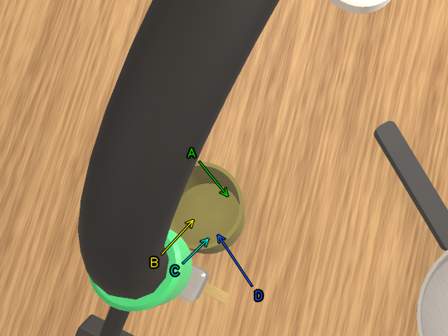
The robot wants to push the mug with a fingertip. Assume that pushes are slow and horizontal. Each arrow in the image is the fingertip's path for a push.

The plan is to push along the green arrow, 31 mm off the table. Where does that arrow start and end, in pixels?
From [199, 161] to [227, 195]

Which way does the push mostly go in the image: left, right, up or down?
down

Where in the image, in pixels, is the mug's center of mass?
[200, 207]

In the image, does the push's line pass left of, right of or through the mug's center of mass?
Right of it

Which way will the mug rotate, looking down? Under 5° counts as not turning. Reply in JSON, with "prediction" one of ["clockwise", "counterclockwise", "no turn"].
{"prediction": "clockwise"}
